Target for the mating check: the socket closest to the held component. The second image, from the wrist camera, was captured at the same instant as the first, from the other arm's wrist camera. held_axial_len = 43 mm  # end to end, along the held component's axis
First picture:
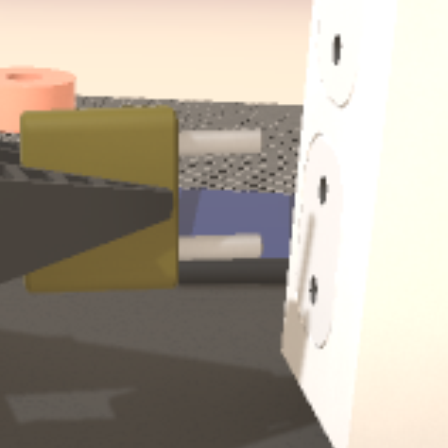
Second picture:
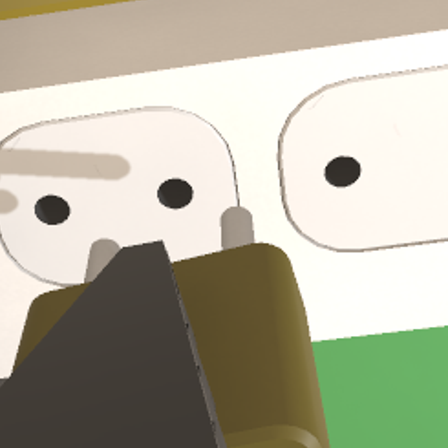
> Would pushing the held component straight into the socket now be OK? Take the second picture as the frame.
Not yet. Tilt the held component's tail end 2 deg right, pivoting on its tip. Turn it 9 deg clockwise, as seen from its tail end. Shift the held component 8.4 mm left and 2.3 mm to the far side. Then push it straight in.

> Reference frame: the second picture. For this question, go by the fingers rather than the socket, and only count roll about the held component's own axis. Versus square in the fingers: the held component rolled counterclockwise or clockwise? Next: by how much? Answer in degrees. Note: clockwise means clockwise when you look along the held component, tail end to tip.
4 deg counterclockwise
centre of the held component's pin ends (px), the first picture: (261, 193)
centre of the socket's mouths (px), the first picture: (318, 240)
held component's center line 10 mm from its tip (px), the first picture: (205, 195)
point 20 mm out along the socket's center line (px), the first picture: (207, 240)
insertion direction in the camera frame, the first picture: [1.00, 0.01, -0.04]
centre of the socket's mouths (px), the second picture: (113, 202)
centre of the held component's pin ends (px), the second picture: (170, 233)
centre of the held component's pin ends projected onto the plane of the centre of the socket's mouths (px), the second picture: (169, 191)
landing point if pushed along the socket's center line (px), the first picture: (321, 193)

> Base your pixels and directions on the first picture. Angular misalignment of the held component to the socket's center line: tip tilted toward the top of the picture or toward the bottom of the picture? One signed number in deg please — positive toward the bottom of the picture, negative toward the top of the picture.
-2

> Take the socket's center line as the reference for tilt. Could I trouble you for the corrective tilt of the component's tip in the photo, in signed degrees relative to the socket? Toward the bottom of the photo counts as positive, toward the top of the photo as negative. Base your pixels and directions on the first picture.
+2°

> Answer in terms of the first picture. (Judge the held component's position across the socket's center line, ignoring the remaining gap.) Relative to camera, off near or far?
Near

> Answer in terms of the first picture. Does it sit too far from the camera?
No.
